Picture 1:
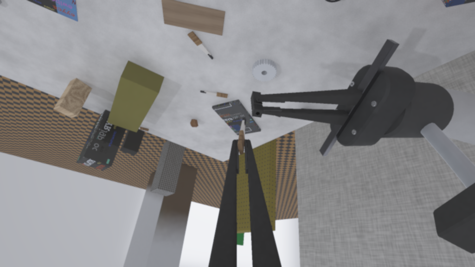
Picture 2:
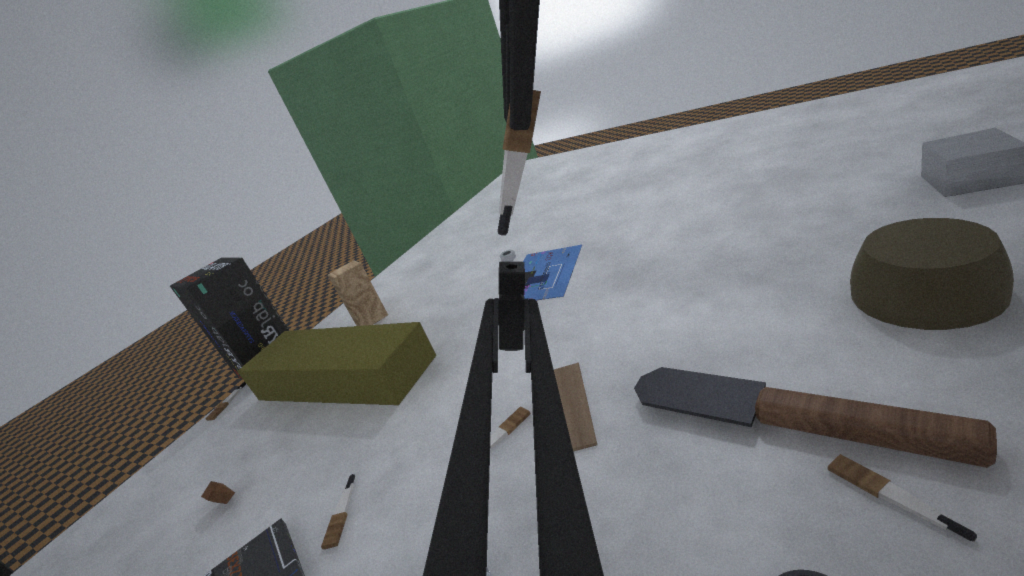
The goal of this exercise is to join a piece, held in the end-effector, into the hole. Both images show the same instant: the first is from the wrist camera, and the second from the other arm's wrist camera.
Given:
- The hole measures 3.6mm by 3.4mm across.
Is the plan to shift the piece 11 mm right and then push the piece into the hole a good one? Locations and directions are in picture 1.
No. Tilt the piece's tail end 4° right and 11° to the far side, pivoting on its tip. Turn it 22° clockwise, as seen from its tail end. Then make that move, and guide it straight in.
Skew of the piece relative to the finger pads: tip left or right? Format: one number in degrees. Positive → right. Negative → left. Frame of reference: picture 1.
5
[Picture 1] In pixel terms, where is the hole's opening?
[257, 113]
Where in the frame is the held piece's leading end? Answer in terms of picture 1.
[244, 118]
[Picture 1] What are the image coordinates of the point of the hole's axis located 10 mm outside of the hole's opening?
[258, 121]
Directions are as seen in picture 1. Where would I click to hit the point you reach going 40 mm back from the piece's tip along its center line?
[240, 146]
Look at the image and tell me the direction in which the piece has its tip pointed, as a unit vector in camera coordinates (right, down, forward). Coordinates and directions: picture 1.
[0.08, -0.51, 0.86]
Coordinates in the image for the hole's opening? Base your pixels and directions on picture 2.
[511, 266]
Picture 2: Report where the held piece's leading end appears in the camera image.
[502, 234]
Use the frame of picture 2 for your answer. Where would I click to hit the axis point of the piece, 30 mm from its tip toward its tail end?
[518, 136]
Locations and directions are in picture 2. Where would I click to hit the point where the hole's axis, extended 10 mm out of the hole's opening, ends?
[511, 235]
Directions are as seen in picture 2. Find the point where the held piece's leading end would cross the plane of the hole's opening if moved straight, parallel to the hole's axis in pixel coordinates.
[502, 251]
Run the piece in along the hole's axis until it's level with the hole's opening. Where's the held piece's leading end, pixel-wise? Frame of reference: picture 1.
[244, 114]
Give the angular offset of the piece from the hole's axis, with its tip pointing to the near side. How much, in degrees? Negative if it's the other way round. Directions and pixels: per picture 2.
7
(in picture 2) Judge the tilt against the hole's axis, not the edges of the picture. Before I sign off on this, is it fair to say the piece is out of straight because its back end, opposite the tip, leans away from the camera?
Yes
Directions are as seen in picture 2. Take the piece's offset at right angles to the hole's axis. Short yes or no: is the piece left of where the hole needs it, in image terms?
Yes
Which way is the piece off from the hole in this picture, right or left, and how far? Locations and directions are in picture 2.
Left, 3 mm
